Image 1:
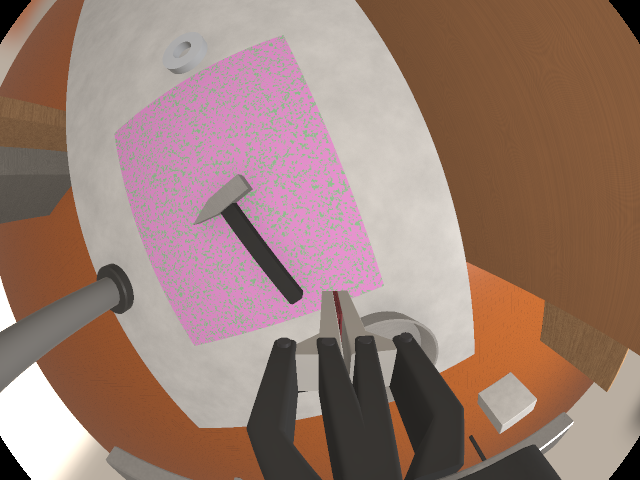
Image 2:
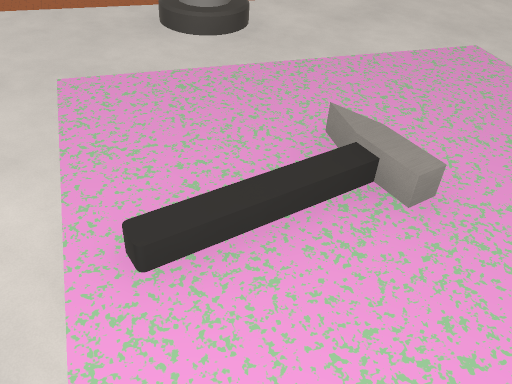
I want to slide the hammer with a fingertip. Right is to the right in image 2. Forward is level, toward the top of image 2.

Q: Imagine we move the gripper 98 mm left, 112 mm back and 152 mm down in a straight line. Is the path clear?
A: No
